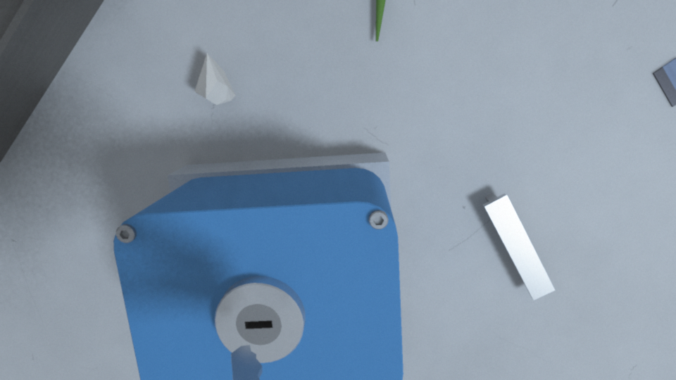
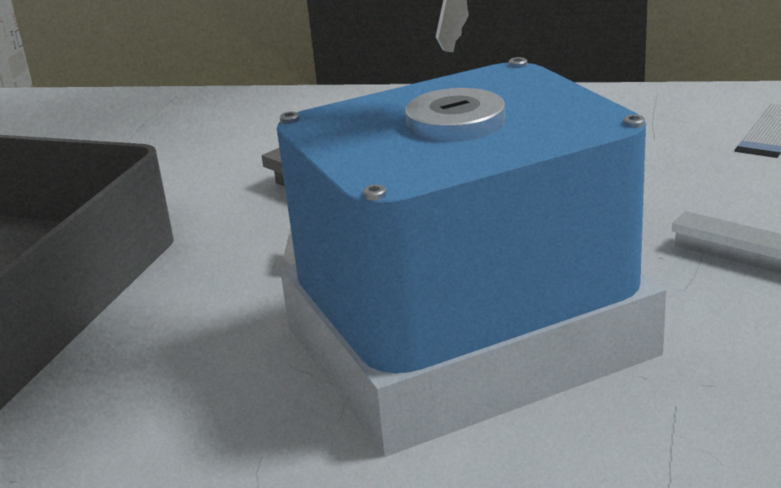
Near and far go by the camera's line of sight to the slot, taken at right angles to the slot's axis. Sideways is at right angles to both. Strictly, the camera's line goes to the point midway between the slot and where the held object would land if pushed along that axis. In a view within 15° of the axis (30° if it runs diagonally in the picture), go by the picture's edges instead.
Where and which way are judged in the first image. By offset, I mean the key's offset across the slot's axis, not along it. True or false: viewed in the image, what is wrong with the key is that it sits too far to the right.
False
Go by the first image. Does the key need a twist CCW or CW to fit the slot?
It needs a 6° twist CCW.
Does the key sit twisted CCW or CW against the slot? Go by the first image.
It sits twisted 6° CW.
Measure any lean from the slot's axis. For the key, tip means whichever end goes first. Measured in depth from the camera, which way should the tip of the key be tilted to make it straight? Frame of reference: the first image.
Toward the camera
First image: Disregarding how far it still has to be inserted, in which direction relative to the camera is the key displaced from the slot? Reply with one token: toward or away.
toward
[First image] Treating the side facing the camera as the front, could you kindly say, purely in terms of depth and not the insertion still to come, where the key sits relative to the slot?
In front of it
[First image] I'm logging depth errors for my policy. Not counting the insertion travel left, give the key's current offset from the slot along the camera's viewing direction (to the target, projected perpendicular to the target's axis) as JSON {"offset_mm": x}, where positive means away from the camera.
{"offset_mm": -1.5}
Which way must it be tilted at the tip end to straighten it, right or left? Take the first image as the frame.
right
